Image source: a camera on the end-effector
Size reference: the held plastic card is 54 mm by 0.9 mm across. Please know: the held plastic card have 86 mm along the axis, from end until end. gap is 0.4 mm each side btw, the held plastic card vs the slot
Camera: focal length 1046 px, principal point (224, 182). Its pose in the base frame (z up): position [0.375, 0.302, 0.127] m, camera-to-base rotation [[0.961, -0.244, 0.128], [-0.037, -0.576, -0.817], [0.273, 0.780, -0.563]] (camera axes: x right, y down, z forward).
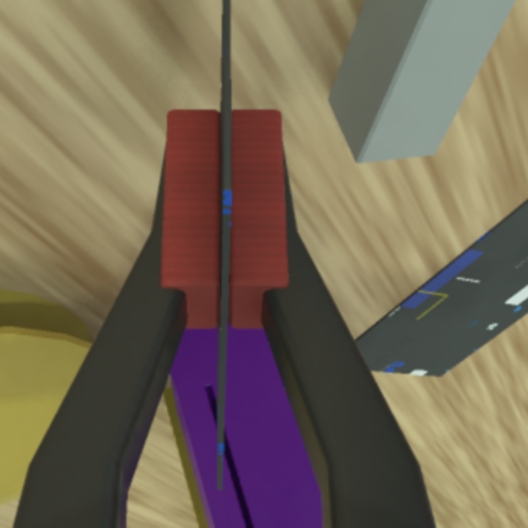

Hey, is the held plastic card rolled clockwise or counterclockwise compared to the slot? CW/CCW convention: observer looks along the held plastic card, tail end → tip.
clockwise

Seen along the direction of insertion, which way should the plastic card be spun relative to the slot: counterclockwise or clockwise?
It should be spun counterclockwise.

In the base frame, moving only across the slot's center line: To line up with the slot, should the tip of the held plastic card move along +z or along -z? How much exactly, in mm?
+z, 6.3 mm

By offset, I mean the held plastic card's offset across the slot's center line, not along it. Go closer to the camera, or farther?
Closer.

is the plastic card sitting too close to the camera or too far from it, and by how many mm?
too far from the camera, 6.1 mm

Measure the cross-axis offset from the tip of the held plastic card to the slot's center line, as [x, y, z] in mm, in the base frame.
[0.3, 0.0, 6.3]

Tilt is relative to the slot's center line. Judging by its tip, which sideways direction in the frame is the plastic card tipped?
Left

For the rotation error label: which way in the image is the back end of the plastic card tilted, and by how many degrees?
Right, 3°

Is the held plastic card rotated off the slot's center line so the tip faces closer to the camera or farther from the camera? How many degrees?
closer, 3°
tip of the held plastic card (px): (220, 353)
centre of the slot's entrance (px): (238, 489)
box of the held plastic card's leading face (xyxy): [216, 242, 222, 482]
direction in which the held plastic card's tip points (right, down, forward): [-0.01, 0.62, 0.79]
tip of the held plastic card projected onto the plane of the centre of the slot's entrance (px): (230, 464)
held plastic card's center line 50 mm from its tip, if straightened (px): (206, 206)
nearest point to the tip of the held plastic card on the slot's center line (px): (230, 382)
